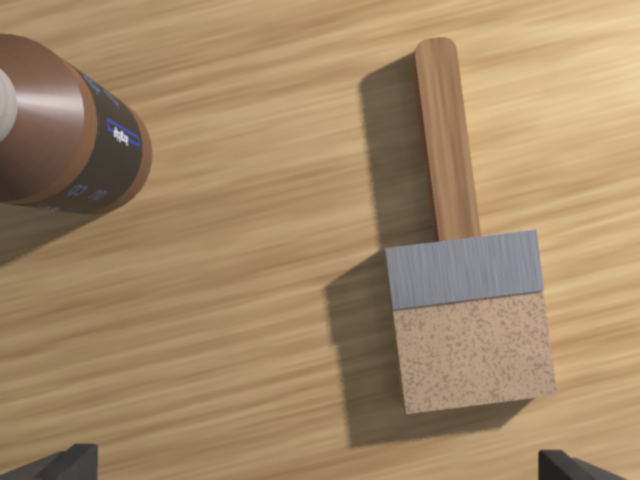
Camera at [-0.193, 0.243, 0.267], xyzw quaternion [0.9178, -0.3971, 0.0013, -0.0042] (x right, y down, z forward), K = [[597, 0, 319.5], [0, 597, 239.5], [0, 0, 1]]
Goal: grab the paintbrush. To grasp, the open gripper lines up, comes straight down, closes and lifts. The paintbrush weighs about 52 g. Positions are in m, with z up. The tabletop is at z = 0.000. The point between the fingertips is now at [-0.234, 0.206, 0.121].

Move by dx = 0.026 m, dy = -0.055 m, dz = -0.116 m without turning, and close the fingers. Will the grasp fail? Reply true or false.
true
